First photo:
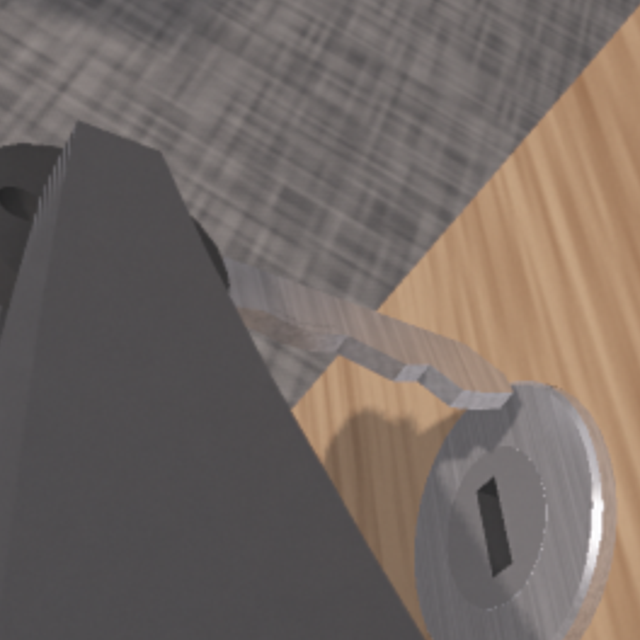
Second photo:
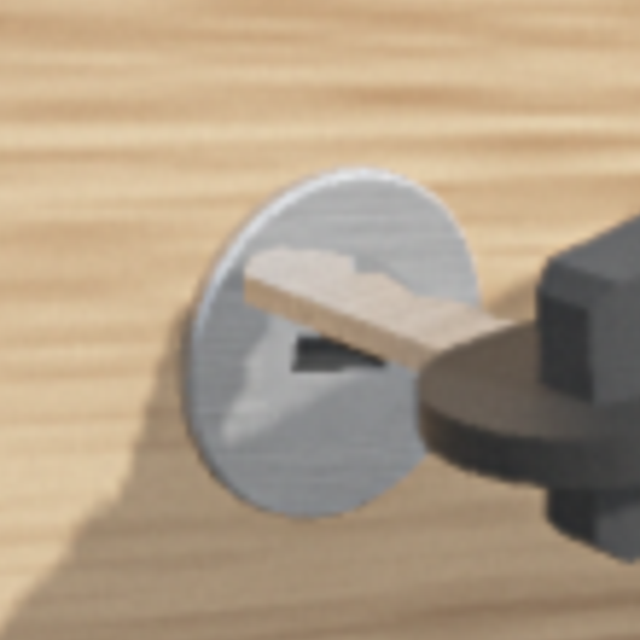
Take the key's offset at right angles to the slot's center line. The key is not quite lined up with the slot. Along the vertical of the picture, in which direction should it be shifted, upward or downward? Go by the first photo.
Downward
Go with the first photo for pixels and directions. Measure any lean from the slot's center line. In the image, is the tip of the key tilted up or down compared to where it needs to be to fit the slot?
down
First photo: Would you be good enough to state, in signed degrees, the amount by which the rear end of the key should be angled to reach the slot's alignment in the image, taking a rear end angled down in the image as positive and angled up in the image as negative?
+2.9°
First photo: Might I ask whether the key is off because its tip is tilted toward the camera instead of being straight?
No
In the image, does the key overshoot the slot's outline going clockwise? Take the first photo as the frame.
No.
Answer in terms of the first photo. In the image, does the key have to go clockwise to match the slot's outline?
Yes.
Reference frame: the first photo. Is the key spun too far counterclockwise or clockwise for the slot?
Counterclockwise
